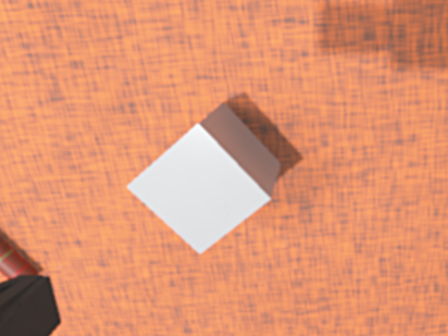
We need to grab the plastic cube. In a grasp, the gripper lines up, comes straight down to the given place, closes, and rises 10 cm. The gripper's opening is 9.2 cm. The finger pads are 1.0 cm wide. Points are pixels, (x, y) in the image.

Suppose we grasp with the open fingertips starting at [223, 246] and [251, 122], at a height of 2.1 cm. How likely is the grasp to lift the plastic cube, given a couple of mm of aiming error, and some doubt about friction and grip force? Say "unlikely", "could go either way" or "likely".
could go either way
